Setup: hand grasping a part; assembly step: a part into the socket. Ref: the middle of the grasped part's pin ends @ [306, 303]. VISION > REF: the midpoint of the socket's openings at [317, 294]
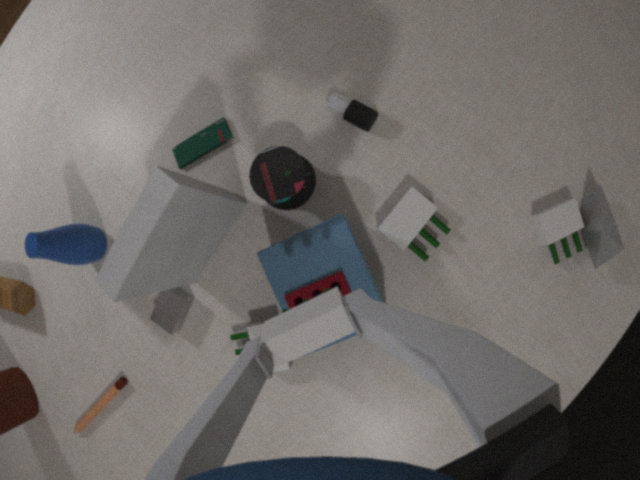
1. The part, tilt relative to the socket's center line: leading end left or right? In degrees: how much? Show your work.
Leading end at [306, 303]
30 mm back along its center line: [307, 327]
If it were straight, that would be at [294, 315]
The difference has a component of 12.2 px right
At about 2.33 px/mm, that's 12.2 / 2.33 = 5.2 mm
Its back end leans asin(5.2 / 30) = 10° that way, so its leading end points left
Final answer: left, 10°

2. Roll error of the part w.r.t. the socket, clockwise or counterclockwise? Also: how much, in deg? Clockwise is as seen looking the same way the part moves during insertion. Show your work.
Across its leading end, its midline runs from [282, 314] to [331, 290]
Matched to the socket, that would run from [281, 313] to [332, 291]
So it's rolled about 2° counterclockwise
Final answer: counterclockwise, 2°

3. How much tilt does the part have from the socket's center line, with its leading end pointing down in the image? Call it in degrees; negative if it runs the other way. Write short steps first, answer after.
Leading end at [306, 303]
30 mm back along its center line: [307, 327]
If it were straight, that would be at [294, 315]
The difference has a component of 11.9 px down in the image
At about 2.29 px/mm, that's 11.9 / 2.29 = 5.2 mm
Its back end leans asin(5.2 / 30) = 10° that way, so its leading end points up in the image
Final answer: -10

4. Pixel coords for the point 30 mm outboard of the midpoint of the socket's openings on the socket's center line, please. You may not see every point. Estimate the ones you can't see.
[308, 303]

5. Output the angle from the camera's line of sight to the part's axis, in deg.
20°

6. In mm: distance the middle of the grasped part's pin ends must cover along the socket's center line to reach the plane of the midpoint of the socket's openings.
Unclear from nearly end-on: roughly 29 to 50 mm. A look from the side would settle it.

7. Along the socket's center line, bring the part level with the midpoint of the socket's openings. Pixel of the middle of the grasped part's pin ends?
[315, 293]

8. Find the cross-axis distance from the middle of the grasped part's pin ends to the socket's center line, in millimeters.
1.0 mm
